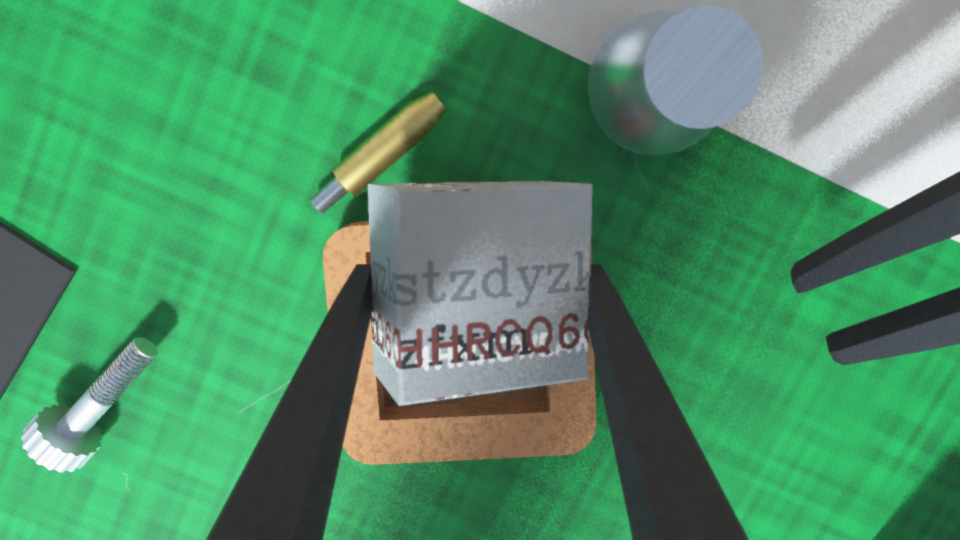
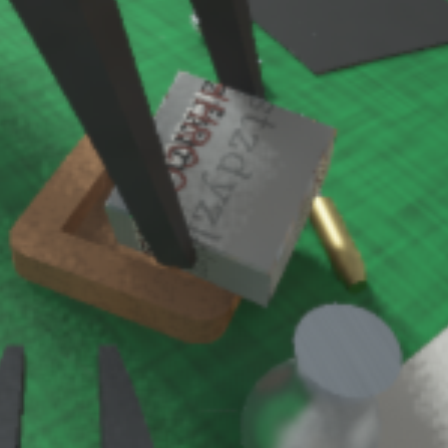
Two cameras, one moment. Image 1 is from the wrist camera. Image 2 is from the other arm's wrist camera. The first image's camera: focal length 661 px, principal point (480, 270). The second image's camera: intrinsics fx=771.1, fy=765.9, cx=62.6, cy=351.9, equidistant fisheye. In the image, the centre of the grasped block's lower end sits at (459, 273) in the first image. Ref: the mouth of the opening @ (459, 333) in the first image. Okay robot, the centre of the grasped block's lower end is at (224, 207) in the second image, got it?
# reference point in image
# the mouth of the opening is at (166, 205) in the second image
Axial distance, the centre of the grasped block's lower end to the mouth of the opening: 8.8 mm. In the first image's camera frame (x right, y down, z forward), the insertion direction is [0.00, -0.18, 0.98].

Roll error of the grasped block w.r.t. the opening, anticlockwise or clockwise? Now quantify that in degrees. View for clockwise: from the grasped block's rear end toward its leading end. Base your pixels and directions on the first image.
3° clockwise
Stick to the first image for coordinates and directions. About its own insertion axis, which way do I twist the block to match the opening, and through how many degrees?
Counterclockwise, through 3 degrees.
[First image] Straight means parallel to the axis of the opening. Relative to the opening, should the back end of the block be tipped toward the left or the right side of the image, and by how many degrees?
Toward the left side, 22 degrees
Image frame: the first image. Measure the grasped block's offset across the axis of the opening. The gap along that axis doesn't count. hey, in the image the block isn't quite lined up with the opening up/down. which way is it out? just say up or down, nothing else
up
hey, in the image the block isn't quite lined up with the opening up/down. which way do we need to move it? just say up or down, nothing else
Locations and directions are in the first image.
down
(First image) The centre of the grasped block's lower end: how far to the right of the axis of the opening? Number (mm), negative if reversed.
0
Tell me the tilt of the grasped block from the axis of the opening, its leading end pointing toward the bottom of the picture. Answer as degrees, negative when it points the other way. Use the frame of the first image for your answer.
1
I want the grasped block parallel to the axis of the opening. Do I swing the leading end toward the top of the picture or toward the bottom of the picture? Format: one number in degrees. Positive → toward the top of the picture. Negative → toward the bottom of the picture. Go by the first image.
1
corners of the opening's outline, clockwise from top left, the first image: (365, 252), (544, 242), (550, 412), (379, 420)
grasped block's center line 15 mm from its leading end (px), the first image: (480, 283)
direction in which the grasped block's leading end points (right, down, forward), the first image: [-0.37, -0.15, 0.92]
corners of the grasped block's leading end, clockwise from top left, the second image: (187, 121), (323, 174), (264, 304), (122, 242)
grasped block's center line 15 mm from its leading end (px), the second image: (224, 184)
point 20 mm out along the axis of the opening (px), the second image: (170, 156)
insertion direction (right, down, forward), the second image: [0.04, 0.56, 0.83]
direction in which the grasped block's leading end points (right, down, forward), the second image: [0.21, 0.25, 0.95]
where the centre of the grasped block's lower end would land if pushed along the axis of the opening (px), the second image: (221, 227)
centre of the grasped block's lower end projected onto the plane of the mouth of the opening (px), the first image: (460, 267)
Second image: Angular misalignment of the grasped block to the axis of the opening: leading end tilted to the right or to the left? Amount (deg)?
6° right
